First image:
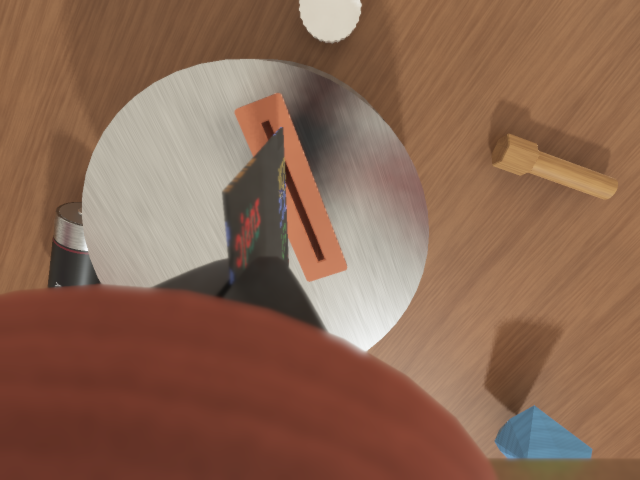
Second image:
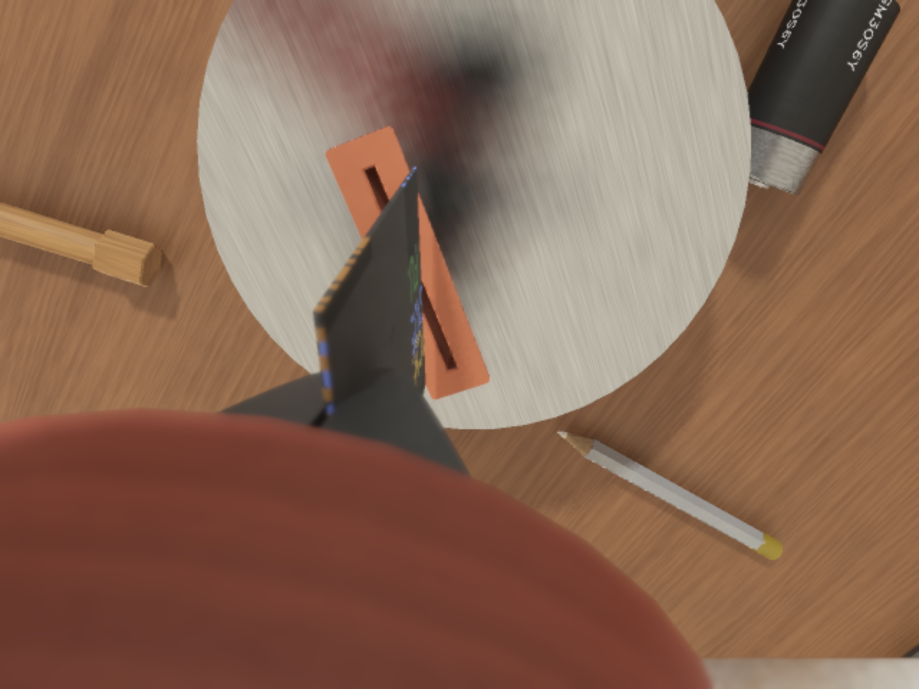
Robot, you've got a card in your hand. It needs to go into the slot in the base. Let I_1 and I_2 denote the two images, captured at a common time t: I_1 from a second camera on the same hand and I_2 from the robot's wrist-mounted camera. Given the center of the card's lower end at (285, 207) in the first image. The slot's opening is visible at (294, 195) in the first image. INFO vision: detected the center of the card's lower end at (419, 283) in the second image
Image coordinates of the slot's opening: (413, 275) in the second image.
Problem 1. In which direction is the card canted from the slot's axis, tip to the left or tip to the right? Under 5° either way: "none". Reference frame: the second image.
none
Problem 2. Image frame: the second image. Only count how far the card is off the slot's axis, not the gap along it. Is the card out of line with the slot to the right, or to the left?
right
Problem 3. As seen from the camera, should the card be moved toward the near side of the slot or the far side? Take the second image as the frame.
far
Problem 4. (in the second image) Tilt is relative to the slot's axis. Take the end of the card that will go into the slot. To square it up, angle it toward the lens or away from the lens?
Away from the lens
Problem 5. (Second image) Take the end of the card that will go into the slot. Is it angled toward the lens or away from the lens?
Toward the lens
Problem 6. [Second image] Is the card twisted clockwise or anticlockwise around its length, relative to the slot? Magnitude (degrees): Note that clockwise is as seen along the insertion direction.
clockwise, 19.7°
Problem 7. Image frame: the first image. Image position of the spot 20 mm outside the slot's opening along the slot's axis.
(290, 213)
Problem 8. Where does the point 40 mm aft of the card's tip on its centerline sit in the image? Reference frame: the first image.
(272, 249)
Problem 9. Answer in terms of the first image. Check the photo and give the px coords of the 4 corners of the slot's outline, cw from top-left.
(260, 123), (268, 120), (324, 259), (318, 261)
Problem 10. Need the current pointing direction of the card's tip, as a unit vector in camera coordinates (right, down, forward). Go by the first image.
[-0.02, -0.36, 0.93]
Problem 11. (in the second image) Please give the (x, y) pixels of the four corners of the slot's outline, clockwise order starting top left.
(363, 170), (374, 166), (457, 367), (447, 370)
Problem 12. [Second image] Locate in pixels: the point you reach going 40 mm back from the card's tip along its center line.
(397, 356)
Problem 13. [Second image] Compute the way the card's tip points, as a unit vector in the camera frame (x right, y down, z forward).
[0.02, -0.43, 0.90]
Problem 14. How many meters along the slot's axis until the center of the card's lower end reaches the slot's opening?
0.0102 m
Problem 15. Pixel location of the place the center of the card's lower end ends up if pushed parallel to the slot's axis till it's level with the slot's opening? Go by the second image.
(423, 271)
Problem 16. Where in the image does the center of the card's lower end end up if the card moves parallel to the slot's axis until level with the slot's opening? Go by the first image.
(288, 198)
